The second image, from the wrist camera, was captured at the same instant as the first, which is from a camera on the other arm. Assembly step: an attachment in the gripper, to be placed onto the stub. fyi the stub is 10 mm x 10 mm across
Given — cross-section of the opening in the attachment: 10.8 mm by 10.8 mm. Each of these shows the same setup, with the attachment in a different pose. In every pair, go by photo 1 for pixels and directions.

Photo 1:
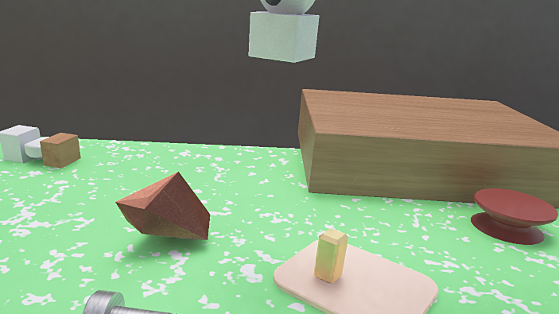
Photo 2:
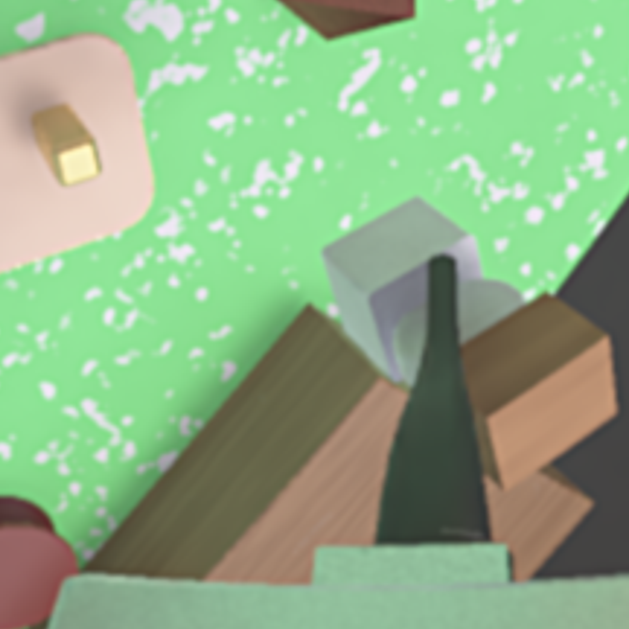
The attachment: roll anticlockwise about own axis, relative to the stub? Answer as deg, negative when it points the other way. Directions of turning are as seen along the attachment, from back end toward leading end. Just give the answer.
+9.0

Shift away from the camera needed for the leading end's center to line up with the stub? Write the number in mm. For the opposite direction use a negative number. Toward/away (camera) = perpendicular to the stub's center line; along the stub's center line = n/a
-18.1
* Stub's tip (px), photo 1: (334, 233)
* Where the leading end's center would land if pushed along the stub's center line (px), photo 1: (270, 207)
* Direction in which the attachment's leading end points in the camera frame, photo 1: [-0.06, 0.89, 0.46]
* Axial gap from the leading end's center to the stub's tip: 65.2 mm

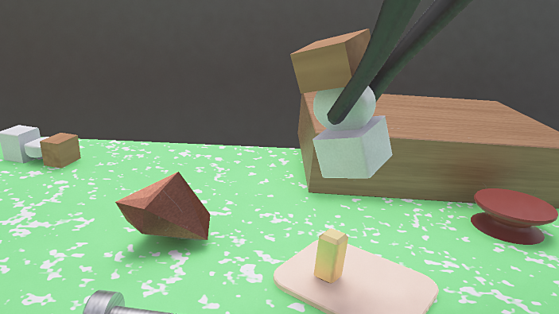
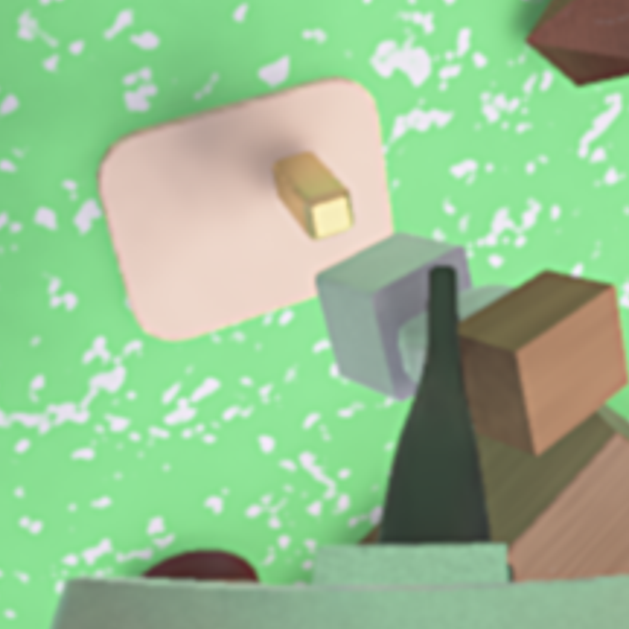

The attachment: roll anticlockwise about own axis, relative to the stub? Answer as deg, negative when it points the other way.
-1.2

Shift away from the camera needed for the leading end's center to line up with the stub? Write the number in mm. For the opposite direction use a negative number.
+2.7
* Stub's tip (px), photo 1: (334, 233)
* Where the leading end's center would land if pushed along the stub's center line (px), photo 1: (344, 238)
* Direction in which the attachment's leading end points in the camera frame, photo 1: [0.30, 0.86, 0.41]
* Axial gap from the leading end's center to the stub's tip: 31.4 mm

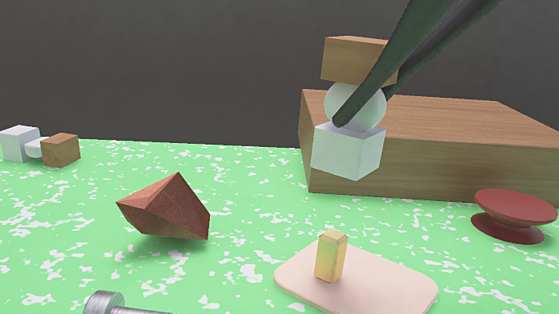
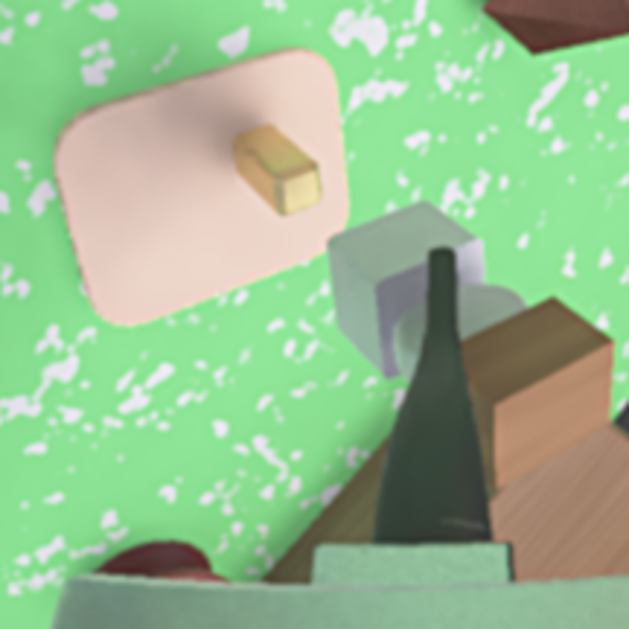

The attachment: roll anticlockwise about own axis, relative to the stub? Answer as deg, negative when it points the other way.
0.0

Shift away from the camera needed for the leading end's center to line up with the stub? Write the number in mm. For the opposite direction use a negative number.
0.0
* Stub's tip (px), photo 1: (334, 233)
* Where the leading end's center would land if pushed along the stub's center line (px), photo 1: (334, 233)
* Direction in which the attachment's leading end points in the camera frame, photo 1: [-0.06, 0.89, 0.46]
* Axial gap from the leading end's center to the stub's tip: 29.5 mm

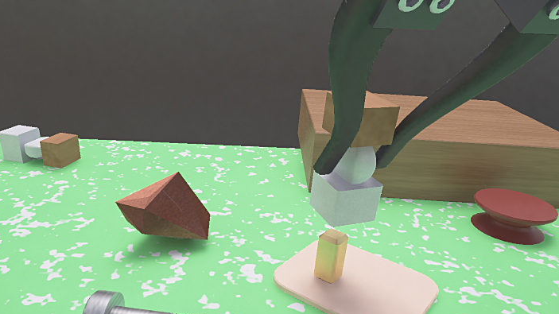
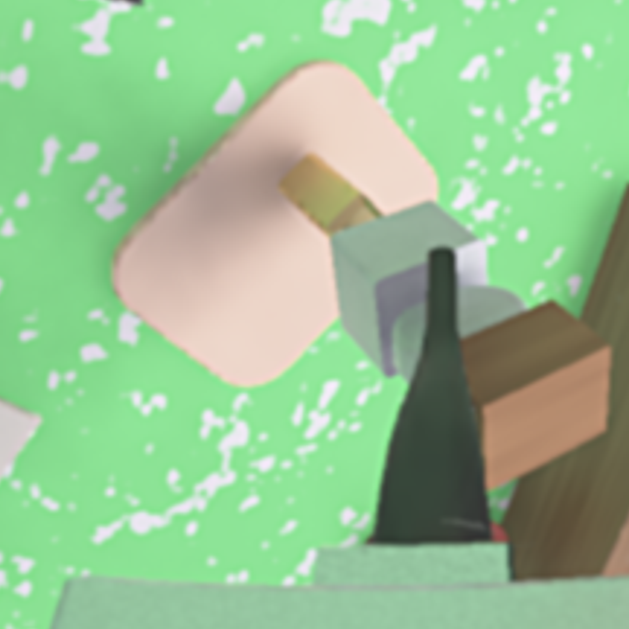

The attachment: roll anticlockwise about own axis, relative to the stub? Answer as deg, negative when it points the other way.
-31.0

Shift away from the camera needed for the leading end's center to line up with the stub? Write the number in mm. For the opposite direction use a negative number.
+0.6
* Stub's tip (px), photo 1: (334, 233)
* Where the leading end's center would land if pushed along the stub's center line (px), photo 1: (337, 235)
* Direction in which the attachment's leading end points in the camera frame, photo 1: [-0.07, 0.86, 0.50]
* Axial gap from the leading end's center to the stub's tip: 10.7 mm
